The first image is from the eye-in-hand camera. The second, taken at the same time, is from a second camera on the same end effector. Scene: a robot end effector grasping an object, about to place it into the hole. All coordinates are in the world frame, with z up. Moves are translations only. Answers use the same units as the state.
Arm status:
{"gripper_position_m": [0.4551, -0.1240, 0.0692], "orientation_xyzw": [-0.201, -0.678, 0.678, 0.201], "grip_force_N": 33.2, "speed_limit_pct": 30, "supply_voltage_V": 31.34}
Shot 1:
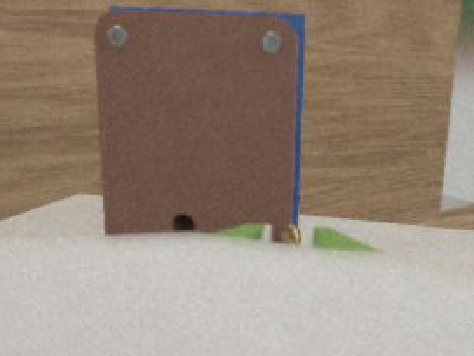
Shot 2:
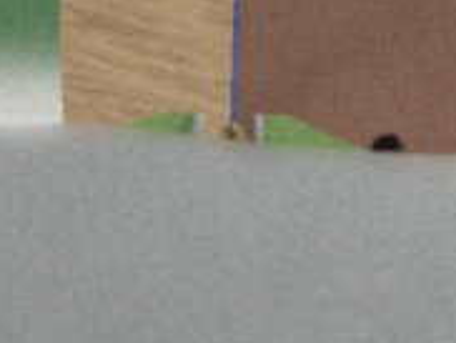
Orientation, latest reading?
[-0.201, -0.678, 0.678, 0.201]
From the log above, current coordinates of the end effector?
[0.4551, -0.1240, 0.0692]
